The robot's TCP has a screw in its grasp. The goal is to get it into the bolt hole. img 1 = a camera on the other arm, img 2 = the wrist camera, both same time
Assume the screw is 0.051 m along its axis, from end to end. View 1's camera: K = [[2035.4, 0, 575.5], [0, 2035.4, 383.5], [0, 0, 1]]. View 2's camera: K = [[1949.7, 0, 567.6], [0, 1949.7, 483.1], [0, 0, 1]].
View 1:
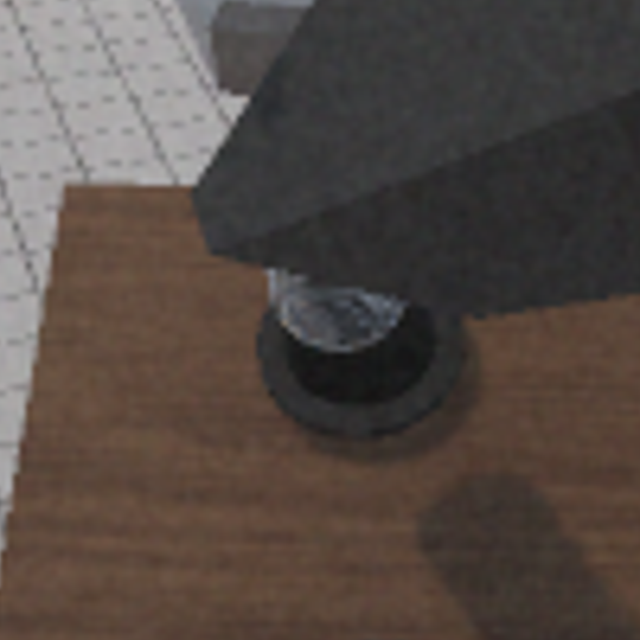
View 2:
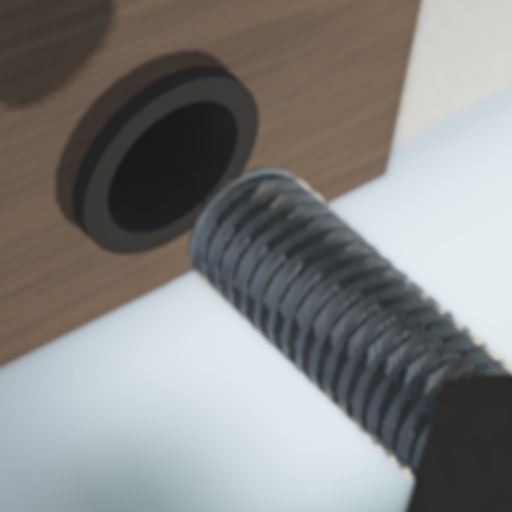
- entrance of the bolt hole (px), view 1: (360, 339)
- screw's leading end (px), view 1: (340, 288)
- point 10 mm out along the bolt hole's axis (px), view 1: (348, 268)
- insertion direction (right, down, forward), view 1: [-0.01, 0.47, 0.88]
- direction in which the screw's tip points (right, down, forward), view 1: [-0.09, 0.33, 0.94]
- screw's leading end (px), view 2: (245, 224)
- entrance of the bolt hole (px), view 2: (173, 168)
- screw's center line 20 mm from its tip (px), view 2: (423, 387)
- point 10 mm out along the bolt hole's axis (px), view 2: (265, 255)
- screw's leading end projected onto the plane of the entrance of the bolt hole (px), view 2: (183, 166)
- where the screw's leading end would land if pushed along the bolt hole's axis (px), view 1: (348, 335)
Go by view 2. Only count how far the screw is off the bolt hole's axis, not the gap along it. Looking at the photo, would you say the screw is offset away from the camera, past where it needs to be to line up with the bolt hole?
Yes
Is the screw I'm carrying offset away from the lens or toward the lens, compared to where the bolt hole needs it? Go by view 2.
It's offset away from the lens.
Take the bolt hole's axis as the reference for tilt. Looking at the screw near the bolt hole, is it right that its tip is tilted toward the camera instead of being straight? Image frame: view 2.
No
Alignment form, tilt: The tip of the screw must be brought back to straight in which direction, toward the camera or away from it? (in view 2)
The tip must be brought back 10° toward the camera.
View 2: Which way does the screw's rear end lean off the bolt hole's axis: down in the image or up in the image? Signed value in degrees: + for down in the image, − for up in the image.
-1
